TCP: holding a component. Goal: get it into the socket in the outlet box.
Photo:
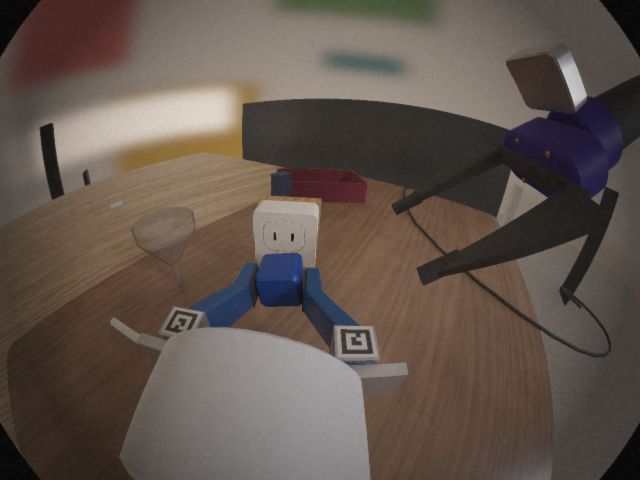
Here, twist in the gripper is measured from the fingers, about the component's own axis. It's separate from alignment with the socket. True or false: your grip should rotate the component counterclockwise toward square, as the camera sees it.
False
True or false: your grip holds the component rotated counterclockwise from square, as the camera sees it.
True
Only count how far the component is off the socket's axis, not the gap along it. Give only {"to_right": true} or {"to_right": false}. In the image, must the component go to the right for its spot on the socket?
{"to_right": false}
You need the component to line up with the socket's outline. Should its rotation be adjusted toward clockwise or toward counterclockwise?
It should be adjusted toward clockwise.
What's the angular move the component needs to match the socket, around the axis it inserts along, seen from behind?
8 degrees clockwise
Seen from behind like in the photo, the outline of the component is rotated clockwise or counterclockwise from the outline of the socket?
counterclockwise
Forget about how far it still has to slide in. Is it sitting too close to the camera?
No
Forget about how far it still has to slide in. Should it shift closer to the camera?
Yes
